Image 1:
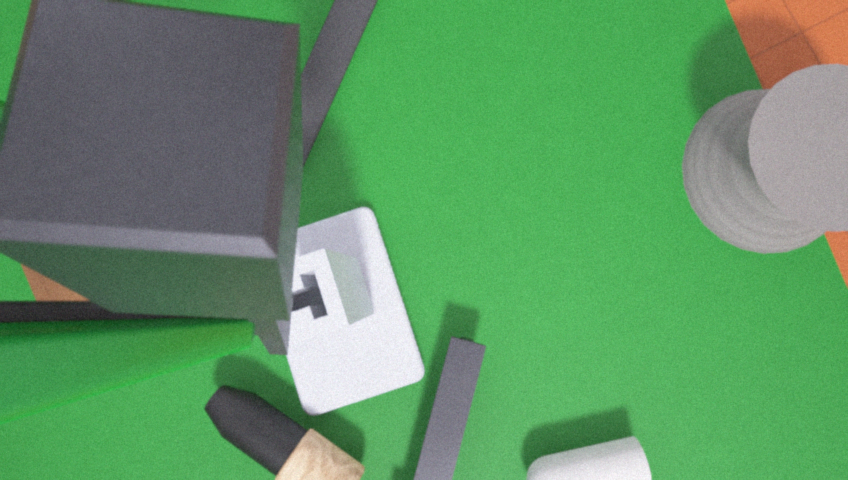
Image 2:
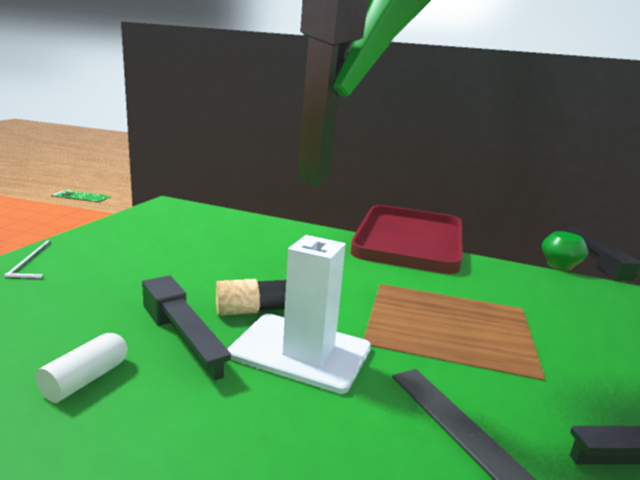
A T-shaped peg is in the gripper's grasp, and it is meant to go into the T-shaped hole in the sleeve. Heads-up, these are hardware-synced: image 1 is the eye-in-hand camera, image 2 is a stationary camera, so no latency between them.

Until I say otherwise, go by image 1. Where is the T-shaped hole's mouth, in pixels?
(298, 299)

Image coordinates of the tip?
(260, 324)

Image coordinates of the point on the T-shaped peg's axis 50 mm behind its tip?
(232, 271)

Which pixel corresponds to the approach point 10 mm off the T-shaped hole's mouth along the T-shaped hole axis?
(288, 300)

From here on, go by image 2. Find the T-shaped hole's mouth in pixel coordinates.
(317, 245)

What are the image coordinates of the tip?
(315, 178)

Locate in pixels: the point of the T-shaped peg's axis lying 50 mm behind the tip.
(327, 76)

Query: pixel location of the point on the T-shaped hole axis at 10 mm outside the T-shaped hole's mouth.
(319, 227)

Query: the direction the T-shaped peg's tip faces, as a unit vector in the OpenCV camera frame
[-0.10, 0.78, 0.62]

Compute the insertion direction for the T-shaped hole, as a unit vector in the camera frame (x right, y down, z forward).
[-0.08, 0.93, 0.35]

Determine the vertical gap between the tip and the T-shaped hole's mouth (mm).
34.1 mm

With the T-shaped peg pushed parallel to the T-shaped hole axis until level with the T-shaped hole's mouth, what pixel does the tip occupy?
(311, 243)

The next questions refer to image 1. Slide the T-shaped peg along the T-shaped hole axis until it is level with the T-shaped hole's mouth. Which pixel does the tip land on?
(298, 315)

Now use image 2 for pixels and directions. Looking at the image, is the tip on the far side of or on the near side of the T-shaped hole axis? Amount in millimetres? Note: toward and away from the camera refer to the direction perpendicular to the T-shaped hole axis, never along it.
far side, 2.5 mm

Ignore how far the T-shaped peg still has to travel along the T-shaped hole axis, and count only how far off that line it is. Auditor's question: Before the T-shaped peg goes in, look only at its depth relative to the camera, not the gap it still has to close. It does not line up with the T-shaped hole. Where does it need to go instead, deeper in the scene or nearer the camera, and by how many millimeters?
Nearer the camera, 2.5 mm

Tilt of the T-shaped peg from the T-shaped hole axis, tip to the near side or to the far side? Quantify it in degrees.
far side, 18°

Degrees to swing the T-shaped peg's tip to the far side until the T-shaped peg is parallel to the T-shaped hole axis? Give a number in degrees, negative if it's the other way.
-18

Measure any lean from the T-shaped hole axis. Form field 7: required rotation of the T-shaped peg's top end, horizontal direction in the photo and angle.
Left, 2°

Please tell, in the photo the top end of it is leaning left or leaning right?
right

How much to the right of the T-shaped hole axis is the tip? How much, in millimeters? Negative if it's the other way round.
-3.4

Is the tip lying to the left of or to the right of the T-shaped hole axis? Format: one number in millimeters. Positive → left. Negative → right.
3.4

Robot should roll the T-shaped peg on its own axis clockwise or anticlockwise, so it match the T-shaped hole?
anticlockwise

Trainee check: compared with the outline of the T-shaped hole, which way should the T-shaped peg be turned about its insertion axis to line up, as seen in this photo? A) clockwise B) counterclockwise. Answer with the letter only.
B

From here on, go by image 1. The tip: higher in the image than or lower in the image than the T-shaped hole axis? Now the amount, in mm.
lower, 4.2 mm

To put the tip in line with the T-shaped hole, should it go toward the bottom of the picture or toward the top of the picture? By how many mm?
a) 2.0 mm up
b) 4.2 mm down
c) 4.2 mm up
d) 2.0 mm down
c
